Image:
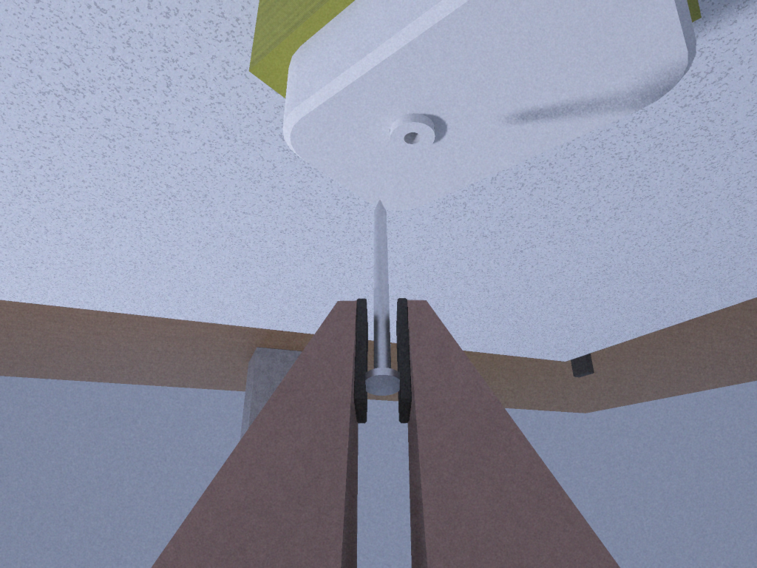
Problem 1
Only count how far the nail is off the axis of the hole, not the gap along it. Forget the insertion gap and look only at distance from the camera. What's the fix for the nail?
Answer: Move it away from the camera.
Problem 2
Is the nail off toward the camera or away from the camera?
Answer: toward the camera
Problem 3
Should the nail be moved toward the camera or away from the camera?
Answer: away from the camera
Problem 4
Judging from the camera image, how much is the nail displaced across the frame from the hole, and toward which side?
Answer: 6.5 mm toward the left
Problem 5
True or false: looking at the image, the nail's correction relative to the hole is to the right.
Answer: True
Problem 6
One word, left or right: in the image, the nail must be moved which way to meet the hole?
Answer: right
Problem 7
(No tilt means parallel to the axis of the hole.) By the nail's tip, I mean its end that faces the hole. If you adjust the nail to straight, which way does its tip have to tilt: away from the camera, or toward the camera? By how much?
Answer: Toward the camera, 19 degrees
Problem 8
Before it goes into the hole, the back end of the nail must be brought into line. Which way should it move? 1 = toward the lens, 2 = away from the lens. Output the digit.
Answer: 2
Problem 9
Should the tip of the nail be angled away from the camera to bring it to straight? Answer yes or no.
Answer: no
